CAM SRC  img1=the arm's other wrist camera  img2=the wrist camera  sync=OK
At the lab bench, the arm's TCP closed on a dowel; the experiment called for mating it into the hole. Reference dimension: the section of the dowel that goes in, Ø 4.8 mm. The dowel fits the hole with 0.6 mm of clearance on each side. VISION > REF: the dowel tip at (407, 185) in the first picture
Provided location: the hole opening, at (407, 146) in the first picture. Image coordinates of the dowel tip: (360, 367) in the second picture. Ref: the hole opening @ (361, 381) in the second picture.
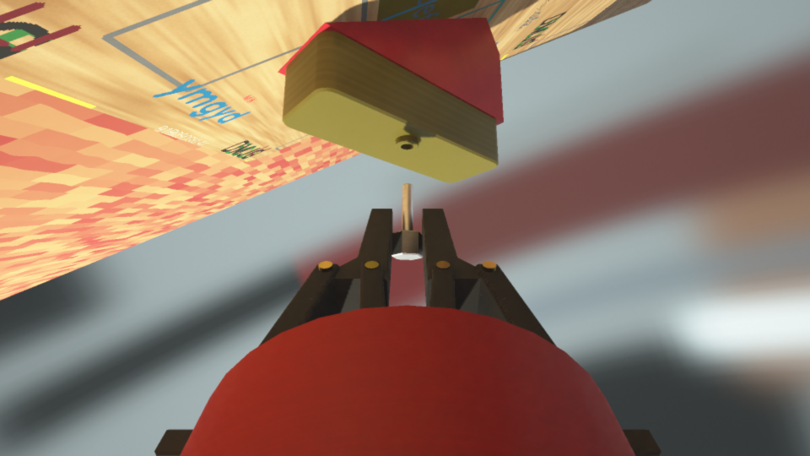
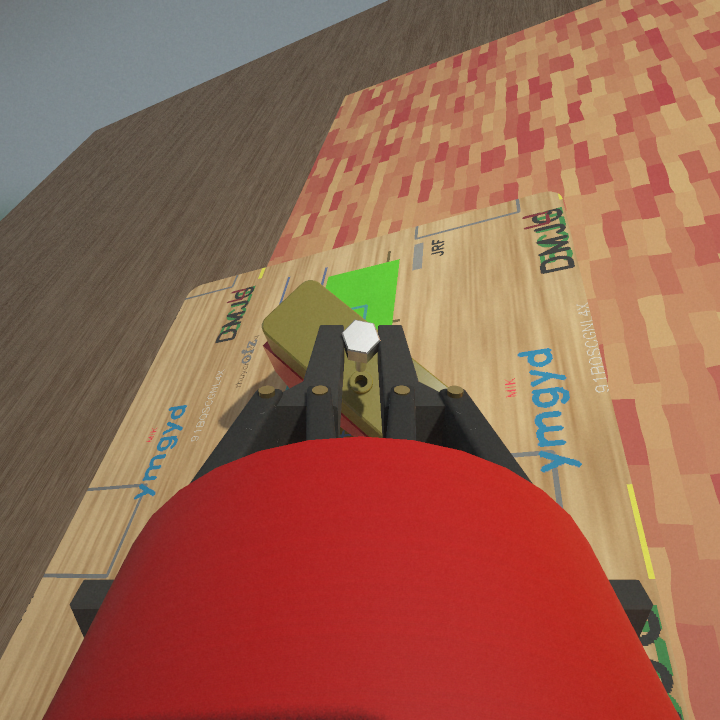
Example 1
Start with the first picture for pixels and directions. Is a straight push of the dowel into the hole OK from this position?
Yes. It's lined up and straight, so slide it straight in.
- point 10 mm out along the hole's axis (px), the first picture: (407, 167)
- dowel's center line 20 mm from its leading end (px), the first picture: (407, 228)
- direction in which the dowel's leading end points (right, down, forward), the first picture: [0.00, -0.97, 0.24]
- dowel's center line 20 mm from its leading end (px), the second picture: (360, 349)
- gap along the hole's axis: 18.5 mm
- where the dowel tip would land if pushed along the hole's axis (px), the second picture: (360, 380)
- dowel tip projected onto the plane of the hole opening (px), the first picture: (407, 147)
